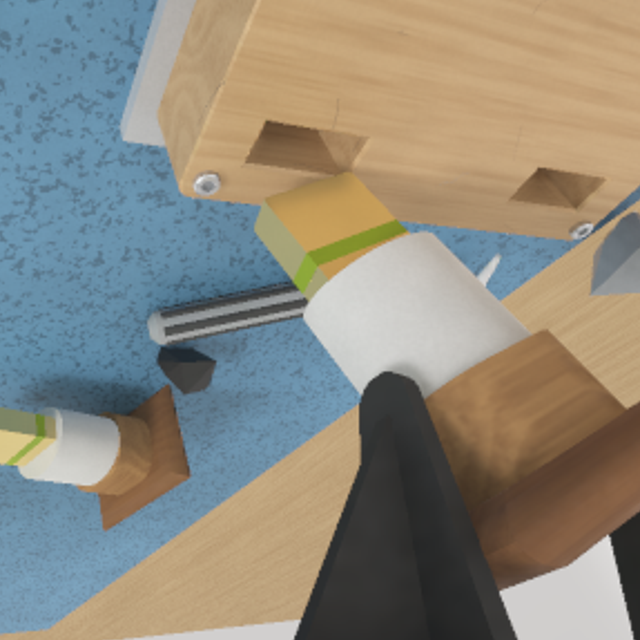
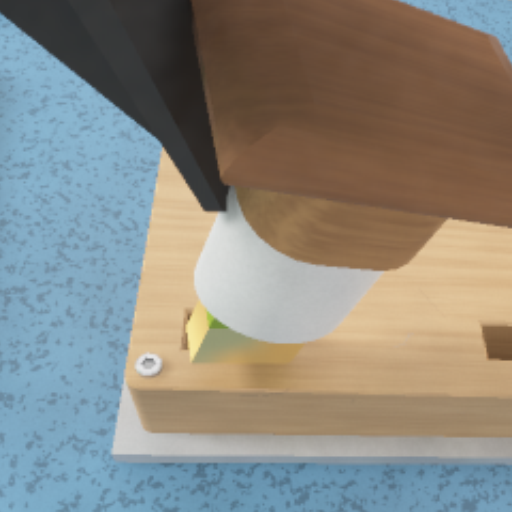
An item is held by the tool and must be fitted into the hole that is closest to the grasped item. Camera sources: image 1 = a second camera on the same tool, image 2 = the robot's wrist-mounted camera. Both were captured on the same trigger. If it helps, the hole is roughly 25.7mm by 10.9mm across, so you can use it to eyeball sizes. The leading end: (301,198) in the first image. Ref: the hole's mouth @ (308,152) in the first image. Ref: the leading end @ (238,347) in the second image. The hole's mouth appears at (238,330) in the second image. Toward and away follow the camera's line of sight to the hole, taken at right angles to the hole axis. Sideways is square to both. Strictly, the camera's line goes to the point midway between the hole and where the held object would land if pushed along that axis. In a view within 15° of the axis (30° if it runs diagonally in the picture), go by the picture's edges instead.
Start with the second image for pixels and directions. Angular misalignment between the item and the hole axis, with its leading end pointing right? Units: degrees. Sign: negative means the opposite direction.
-18
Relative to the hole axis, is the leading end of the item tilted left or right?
Left
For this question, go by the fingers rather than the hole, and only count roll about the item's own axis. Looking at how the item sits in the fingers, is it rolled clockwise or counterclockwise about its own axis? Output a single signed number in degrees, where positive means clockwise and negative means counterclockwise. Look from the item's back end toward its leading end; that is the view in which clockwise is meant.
-18
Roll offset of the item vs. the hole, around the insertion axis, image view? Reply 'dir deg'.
ccw 12
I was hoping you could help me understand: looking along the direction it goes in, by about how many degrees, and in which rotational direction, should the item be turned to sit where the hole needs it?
12° clockwise
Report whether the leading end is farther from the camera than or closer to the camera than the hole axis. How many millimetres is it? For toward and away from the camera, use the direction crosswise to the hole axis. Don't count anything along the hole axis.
Closer, 8.1 mm
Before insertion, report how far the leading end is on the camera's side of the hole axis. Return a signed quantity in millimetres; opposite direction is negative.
8.1
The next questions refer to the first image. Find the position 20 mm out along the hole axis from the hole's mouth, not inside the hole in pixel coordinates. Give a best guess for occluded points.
(342,217)
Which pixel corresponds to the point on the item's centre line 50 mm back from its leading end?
(460,383)
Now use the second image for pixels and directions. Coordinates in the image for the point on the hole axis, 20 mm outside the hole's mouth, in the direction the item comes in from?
(238,282)
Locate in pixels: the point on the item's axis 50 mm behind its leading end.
(327,204)
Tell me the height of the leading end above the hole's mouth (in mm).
5.7 mm
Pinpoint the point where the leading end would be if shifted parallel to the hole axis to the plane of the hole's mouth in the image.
(238,359)
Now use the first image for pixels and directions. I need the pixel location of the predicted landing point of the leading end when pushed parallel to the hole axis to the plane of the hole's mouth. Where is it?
(292,181)
